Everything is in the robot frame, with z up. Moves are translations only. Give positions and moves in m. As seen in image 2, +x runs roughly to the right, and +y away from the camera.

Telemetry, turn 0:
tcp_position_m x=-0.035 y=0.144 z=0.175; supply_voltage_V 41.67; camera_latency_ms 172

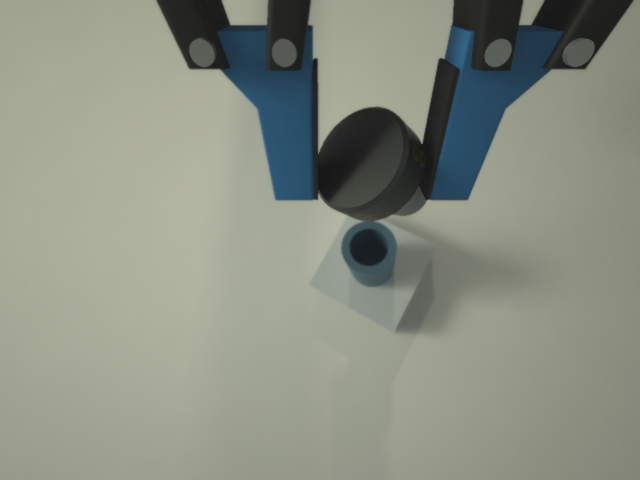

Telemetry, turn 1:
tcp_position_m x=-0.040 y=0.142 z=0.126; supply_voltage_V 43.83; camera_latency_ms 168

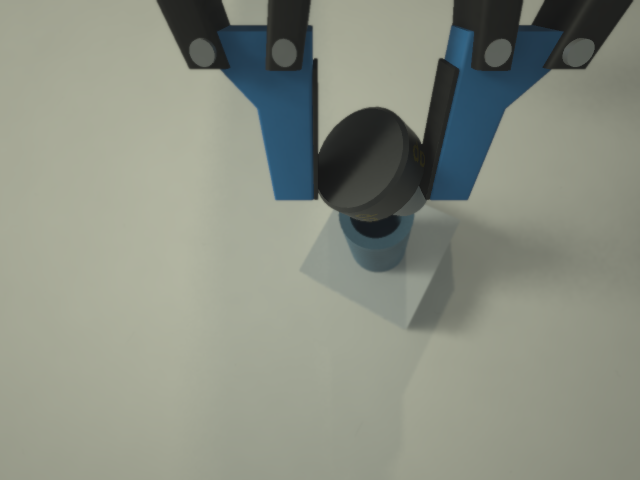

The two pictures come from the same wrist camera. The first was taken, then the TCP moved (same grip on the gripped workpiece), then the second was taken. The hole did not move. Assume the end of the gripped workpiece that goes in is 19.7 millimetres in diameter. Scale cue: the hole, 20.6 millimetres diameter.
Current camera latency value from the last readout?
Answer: 168 ms
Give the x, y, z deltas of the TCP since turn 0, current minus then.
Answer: x=-0.005 y=-0.002 z=-0.049
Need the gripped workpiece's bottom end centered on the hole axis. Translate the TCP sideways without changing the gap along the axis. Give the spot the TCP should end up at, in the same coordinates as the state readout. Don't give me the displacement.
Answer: x=-0.050 y=0.144 z=0.126
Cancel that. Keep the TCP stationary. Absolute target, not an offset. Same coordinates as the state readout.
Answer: x=-0.040 y=0.142 z=0.126
